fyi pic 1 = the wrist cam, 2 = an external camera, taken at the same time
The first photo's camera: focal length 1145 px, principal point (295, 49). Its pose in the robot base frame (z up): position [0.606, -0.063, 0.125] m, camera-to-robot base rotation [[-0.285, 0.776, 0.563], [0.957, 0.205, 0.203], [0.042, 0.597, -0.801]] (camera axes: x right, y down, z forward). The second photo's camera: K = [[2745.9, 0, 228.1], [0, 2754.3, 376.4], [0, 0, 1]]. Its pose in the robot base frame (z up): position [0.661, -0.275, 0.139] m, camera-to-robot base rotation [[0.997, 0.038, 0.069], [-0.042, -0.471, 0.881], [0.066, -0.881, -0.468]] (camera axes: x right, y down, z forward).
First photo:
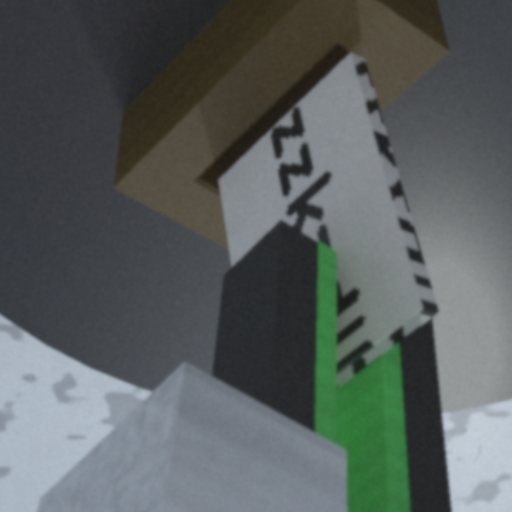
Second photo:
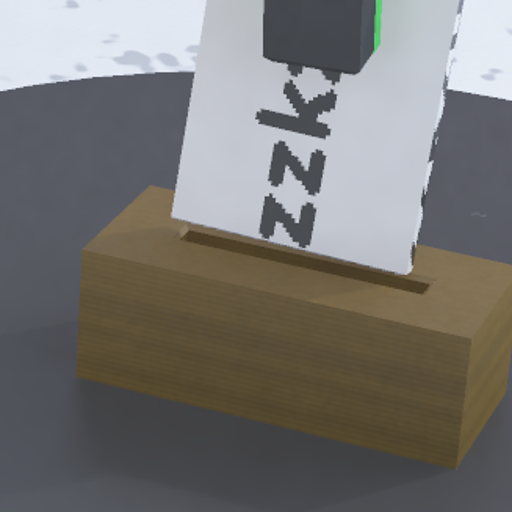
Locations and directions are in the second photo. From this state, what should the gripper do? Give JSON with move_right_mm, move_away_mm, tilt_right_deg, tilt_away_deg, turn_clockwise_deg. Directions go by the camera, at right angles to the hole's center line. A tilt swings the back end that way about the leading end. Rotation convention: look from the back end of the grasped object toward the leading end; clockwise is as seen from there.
{"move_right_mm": 1.3, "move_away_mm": -1.0, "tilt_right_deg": -5, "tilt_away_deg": -10, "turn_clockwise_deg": 2}
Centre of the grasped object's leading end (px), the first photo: (288, 120)
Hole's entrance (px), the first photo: (275, 122)
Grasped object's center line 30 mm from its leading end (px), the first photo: (339, 357)
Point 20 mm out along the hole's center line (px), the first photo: (281, 252)
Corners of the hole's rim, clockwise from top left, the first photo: (198, 180), (337, 46), (358, 60), (218, 191)
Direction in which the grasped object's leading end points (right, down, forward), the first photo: [-0.16, -0.70, 0.69]
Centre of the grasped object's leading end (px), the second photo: (290, 245)
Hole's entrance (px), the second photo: (303, 258)
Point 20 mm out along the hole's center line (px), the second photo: (320, 63)
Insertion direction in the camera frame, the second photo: [-0.07, 0.88, 0.47]
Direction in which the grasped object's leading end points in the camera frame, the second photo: [-0.16, 0.94, 0.31]
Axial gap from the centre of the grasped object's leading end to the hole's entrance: 1 mm
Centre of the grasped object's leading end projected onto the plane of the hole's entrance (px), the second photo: (289, 252)
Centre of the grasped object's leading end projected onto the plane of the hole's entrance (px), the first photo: (288, 116)
